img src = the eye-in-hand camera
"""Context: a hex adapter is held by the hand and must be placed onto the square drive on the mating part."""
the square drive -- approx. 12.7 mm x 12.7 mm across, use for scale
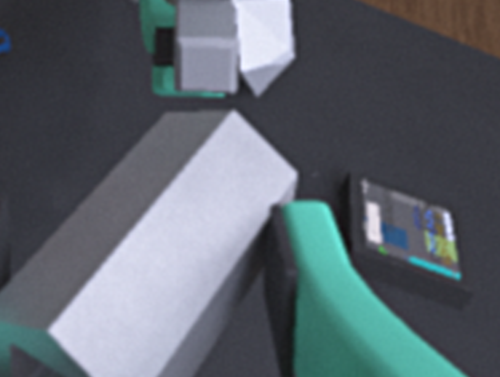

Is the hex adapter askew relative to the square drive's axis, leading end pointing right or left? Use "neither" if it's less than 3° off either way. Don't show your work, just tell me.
Right
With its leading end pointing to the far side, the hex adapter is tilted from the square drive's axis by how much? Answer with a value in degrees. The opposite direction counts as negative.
-7
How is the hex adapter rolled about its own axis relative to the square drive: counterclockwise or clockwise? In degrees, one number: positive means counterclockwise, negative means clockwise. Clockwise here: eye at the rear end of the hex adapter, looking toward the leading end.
-5
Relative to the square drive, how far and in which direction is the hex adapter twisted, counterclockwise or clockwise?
It's twisted 5° clockwise.
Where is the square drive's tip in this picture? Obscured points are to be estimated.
(206, 68)
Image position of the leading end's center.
(226, 171)
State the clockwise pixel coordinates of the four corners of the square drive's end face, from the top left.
(180, 45), (233, 46), (231, 92), (179, 90)
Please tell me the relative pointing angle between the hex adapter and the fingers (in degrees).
37°
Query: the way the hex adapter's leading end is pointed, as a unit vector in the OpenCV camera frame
[0.55, -0.46, 0.70]
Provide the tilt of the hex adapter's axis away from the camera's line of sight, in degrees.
50°
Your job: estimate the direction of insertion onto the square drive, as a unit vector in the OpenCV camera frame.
[0.04, -0.39, 0.92]
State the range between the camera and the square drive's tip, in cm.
19.0 cm
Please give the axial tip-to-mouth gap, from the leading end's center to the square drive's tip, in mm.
36.1 mm
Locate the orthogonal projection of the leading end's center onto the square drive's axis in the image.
(212, 173)
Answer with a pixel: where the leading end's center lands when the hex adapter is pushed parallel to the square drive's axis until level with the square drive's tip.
(218, 66)
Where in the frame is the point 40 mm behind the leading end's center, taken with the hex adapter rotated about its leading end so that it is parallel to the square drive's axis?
(241, 356)
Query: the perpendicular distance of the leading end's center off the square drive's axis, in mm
2.4 mm
